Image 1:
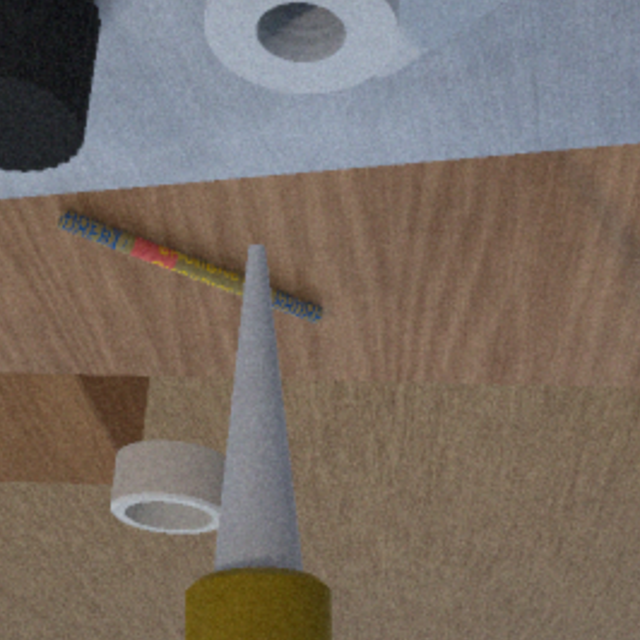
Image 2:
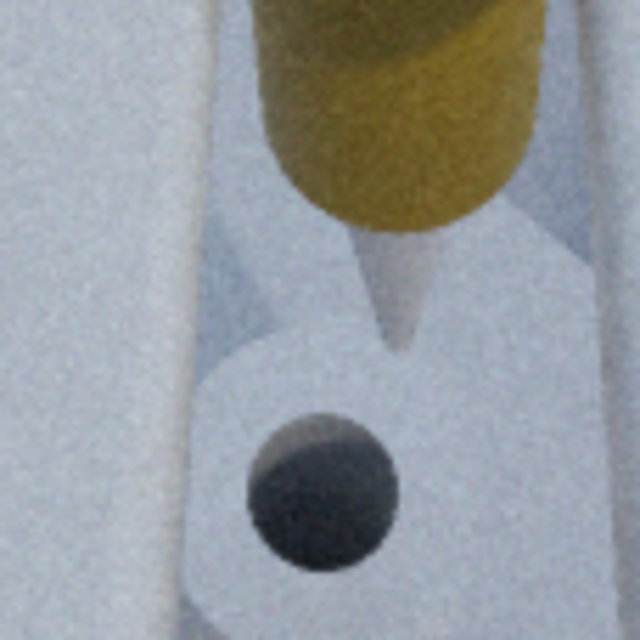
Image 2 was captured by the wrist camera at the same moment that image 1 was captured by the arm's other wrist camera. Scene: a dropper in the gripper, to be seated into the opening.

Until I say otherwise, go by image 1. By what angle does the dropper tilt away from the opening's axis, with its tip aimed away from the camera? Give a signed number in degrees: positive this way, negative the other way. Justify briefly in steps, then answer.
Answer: If it were straight, the dropper would be seen about 60° from end-on
It's seen about 60° from end-on
Its rear end leans 60 - 60 = 0°
Answer: 0
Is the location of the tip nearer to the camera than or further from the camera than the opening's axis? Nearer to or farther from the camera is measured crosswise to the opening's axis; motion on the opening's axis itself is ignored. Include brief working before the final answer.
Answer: Image 1: tip at (256, 248), opening at (301, 33)
Image 2: tip at (398, 340), opening at (322, 491)
Let g be the gap along the axis, d the offset away from image 1's camera, and s the offset to the right in image 1
s ≈ -3.2 mm
In image 1 it looks 24.3 mm out along the axis: 0.78 g + 0.63 d + 0.01 s = 24.3
In image 2 it looks 10.1 mm out along the axis: 0.27 g + 0.95 d - 0.16 s = 10.1
Solving: g = 29.9 mm, d = 1.6 mm
Answer: Further
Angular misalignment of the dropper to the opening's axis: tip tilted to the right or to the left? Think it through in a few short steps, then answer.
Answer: Tip at (256, 248)
30 mm back along its center line: (258, 489)
If it were straight, that would be at (236, 488)
The difference has a component of 21.3 px to the right
At about 9.21 px/mm, that's 21.3 / 9.21 = 2.3 mm
Its rear end leans asin(2.3 / 30) = 4° that way, so its tip points to the left
Answer: Left
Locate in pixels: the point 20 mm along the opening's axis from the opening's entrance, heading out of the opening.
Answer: (290, 169)
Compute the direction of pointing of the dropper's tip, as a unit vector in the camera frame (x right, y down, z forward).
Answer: [-0.01, -0.93, 0.36]
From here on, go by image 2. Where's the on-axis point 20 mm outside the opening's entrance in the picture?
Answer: (339, 409)
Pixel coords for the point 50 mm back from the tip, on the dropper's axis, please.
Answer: (398, 35)
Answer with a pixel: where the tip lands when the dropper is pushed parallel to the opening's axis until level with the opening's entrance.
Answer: (367, 470)
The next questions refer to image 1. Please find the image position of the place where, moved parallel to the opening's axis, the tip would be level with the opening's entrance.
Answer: (274, 40)
